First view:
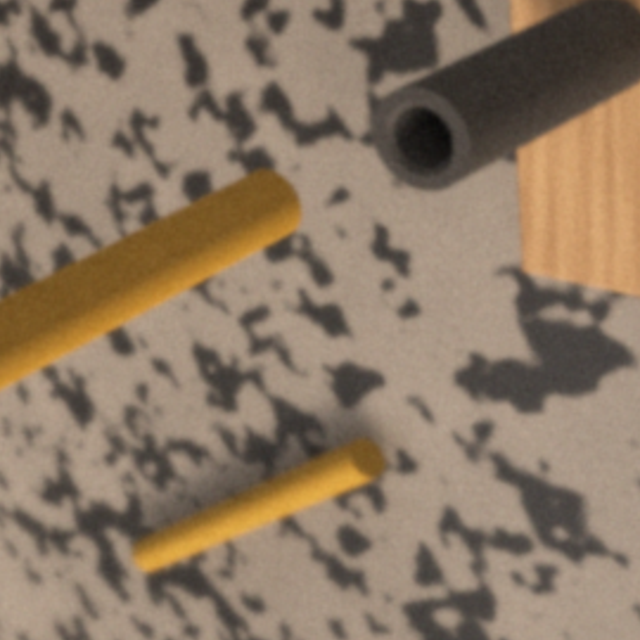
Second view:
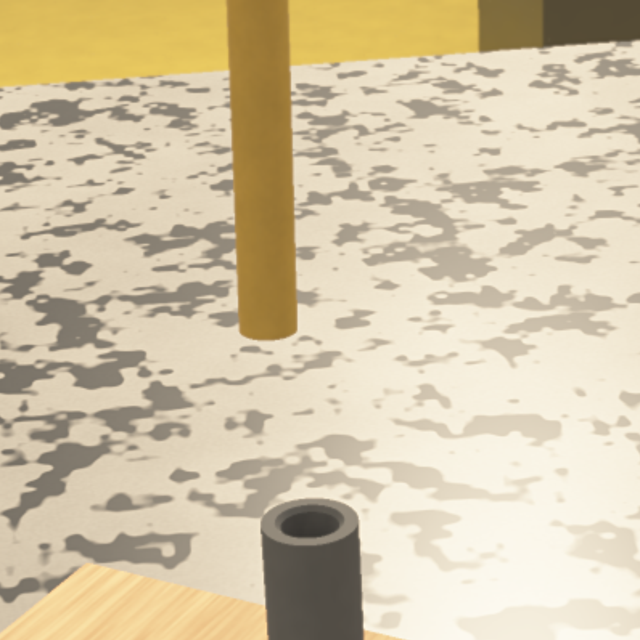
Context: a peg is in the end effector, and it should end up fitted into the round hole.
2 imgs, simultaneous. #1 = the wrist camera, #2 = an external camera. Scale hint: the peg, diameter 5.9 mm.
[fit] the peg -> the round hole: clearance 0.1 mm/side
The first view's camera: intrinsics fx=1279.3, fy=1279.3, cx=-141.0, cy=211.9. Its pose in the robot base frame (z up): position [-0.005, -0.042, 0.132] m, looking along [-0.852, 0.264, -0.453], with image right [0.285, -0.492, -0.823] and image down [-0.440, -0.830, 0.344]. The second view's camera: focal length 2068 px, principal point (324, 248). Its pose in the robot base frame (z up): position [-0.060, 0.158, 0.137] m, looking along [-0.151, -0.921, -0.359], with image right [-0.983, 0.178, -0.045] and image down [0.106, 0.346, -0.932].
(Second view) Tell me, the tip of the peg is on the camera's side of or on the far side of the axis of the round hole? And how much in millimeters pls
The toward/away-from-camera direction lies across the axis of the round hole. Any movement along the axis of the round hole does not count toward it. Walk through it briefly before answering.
The second view: tip at (268, 329), round hole at (309, 521)
The first view: tip at (273, 201), round hole at (419, 139)
Let g be the gap along the axis, d the offset away from the second view's camera, and s the offset to the right in the second view
s ≈ -3.1 mm
In the second view it looks 19.2 mm out along the axis: 0.88 g + 0.48 d = 19.2
In the first view it looks -0.9 mm across the axis (down is positive): 1.0 d = -0.9
Solving: g = 22.3 mm, d = -0.9 mm
Answer: camera's side, 0.9 mm

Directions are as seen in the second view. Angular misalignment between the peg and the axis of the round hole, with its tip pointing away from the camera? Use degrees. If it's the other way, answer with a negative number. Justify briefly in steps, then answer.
If it were straight, the peg would be seen about 67° from end-on
It's seen about 67° from end-on
Its rear end leans 67 - 67 = 0°
Answer: 0

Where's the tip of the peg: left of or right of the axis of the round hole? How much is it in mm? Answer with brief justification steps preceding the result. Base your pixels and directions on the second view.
Tip at (268, 329), round hole at (309, 521)
Gap along the axis ≈ 22.3 mm
Pushed straight in, it lands at (280, 527)
Its miss has a component of 29.6 px left
Scale that way ≈ 9.65 px/mm
Offset = 29.6 / 9.65 = 3.1 mm
Answer: left, 3.1 mm

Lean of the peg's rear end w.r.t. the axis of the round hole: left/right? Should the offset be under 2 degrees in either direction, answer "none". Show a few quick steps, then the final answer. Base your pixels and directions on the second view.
Tip at (268, 329)
30 mm back along its center line: (258, 37)
If it were straight, that would be at (250, 38)
The difference has a component of 7.7 px right
At about 10.6 px/mm, that's 7.7 / 10.6 = 0.7 mm
Its rear end leans asin(0.7 / 30) = 1° that way, so its tip points left
Answer: none
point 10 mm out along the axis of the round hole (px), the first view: (349, 175)
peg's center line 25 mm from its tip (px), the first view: (43, 321)
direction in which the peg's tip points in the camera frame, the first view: [0.83, -0.36, 0.43]
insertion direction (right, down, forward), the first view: [0.82, -0.34, 0.45]
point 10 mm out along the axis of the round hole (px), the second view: (304, 434)
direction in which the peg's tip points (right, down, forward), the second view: [0.02, 0.94, 0.35]
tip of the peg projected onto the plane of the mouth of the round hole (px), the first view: (438, 118)
